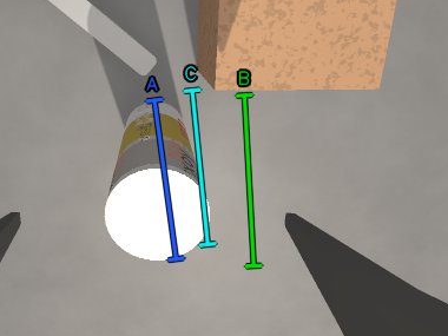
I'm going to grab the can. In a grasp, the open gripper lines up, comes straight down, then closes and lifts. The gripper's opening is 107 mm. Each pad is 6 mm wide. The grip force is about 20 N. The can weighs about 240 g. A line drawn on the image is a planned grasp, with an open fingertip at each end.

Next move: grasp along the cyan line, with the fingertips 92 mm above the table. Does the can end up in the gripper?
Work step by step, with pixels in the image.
Open fingertips: (192, 90) and (207, 244)
Way in: clear.
The fingers overlap it by 42 mm from their tips.
They meet a corner or a slope.
That's too steep for friction to hold.
Answer: No
